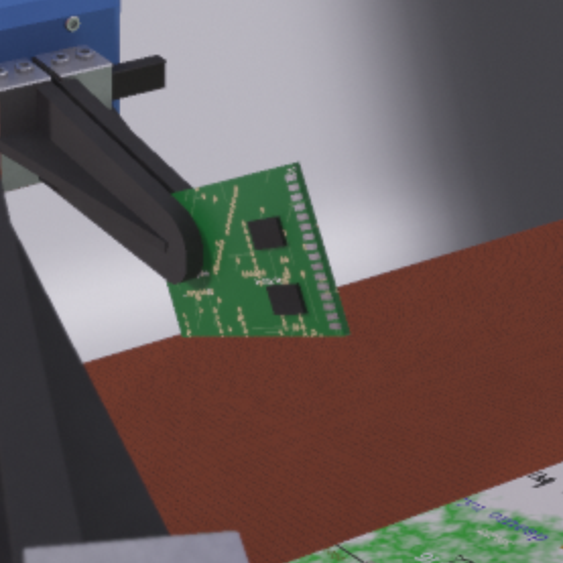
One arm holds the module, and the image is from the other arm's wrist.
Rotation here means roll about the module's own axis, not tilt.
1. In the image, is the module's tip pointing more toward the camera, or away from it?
toward
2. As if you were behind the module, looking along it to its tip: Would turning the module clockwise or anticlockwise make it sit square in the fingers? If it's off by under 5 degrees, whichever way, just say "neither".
neither
